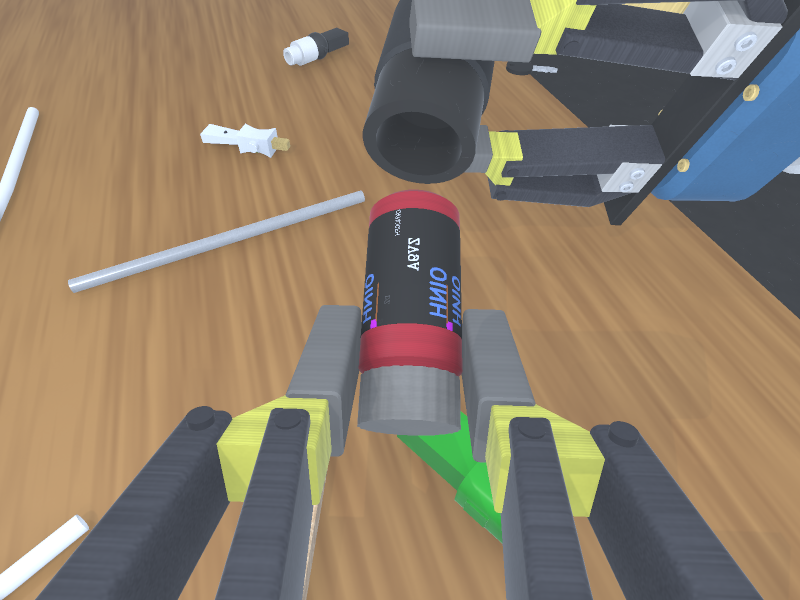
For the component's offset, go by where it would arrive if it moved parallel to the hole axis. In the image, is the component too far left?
No

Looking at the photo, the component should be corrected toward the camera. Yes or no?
No

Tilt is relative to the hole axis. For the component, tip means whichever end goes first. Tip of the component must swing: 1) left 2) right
2

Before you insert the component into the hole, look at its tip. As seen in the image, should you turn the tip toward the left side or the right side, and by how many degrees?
The right side, 9 degrees

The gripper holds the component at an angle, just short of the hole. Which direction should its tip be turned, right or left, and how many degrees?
Right, 9 degrees
